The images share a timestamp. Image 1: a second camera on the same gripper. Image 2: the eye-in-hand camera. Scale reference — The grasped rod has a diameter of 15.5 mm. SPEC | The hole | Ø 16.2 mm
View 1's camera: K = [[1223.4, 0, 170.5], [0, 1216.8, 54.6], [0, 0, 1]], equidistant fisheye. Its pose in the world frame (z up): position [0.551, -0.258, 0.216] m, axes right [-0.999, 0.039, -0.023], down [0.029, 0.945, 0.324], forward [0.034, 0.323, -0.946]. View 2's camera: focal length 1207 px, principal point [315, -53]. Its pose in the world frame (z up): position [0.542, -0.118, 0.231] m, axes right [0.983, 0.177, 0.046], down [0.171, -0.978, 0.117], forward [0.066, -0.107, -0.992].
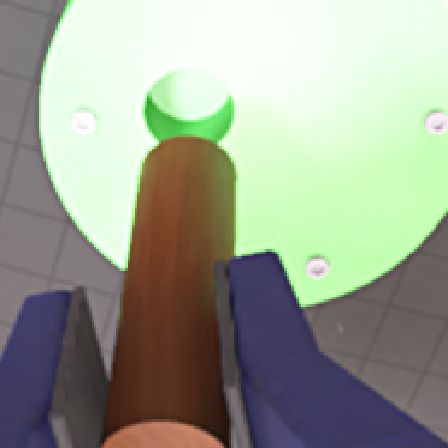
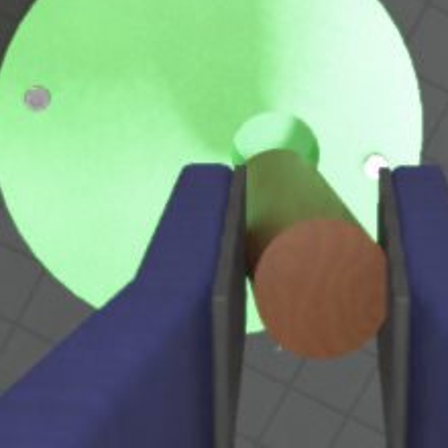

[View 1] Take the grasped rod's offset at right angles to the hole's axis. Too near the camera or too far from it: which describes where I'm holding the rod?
Too far from it.
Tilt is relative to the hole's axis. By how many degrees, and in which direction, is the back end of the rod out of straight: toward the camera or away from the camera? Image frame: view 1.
9.5°, away from the camera
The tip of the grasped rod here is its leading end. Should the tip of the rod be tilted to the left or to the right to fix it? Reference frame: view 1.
The tip should be tilted to the left.
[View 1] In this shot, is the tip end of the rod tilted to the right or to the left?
It's tilted to the right.
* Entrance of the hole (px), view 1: [188, 111]
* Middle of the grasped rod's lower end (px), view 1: [188, 177]
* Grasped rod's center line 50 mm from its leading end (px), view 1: [169, 403]
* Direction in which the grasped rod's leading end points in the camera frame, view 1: [0.06, -0.48, 0.88]
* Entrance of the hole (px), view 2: [275, 154]
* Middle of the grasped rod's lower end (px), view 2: [277, 196]
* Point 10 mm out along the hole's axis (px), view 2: [276, 171]
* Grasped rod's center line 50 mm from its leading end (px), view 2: [312, 266]
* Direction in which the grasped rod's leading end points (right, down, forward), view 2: [-0.11, 0.04, 0.99]
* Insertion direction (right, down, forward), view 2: [-0.05, -0.12, 0.99]
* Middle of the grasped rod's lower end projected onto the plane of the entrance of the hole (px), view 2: [275, 150]
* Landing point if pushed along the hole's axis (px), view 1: [189, 115]
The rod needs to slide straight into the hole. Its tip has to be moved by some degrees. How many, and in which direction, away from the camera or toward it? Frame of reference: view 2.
8.7 degrees, toward the camera.
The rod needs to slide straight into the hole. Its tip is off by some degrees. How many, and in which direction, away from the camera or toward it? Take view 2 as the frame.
8.7 degrees, away from the camera.
